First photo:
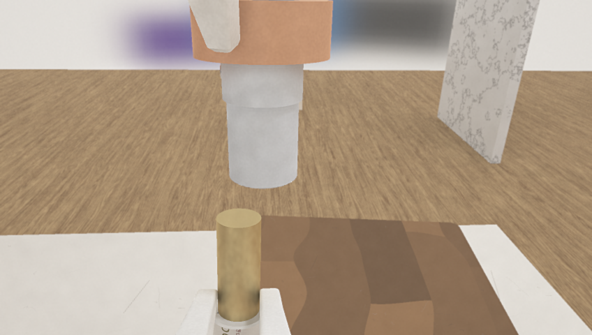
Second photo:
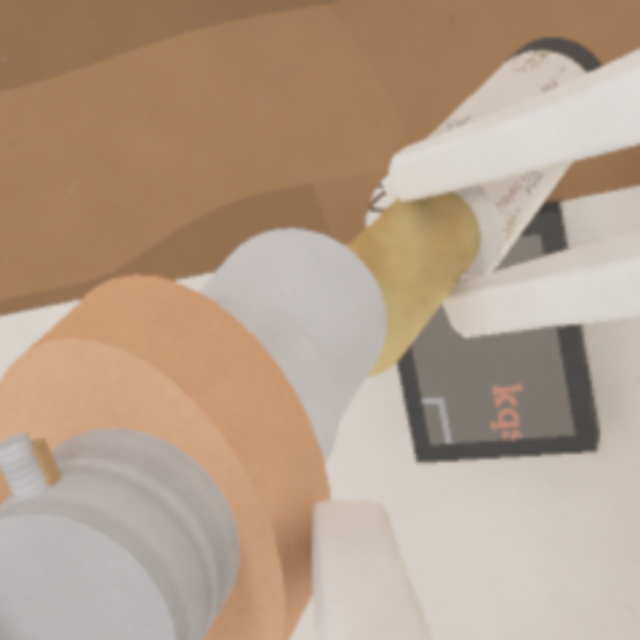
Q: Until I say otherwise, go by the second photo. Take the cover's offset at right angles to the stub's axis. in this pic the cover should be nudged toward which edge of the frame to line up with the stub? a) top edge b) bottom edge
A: b

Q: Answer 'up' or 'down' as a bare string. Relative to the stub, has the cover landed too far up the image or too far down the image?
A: up

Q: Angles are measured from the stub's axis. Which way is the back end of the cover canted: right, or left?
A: It's canted right.

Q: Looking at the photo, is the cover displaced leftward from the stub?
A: Yes
